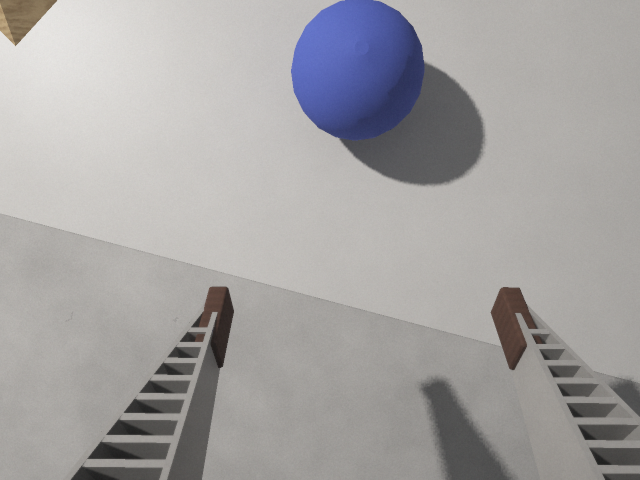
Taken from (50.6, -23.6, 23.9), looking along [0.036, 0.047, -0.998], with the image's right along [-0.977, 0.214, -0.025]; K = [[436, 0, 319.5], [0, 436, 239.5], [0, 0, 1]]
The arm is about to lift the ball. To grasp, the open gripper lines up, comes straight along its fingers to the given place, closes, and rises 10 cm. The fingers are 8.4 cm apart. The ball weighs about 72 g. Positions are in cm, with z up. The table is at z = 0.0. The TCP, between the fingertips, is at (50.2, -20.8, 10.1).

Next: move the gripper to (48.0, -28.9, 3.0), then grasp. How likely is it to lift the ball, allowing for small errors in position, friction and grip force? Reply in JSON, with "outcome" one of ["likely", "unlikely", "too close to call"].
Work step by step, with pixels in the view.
Open fingertips: (272, 94) and (450, 92)
Their height above the table: 3.0 cm
Way in: clear.
The fingers overlap it by 2.5 cm from their tips.
Width at the pads: 5.8 cm
Once gripped, the pads press on it about 15° from head-on.
Weight: about 72 g
Center of mass: (357, 73)
The pads can hold that.
Answer: {"outcome": "likely"}
